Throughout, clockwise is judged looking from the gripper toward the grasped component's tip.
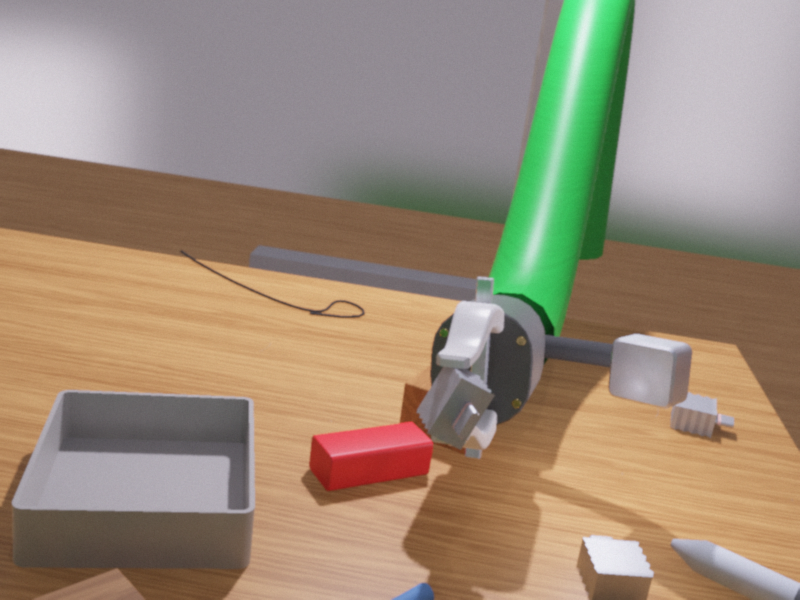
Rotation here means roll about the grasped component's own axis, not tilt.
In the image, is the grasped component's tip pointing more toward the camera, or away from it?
toward
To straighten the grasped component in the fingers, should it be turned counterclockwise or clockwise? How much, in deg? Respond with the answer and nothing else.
27 deg clockwise
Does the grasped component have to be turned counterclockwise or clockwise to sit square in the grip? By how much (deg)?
27 deg clockwise
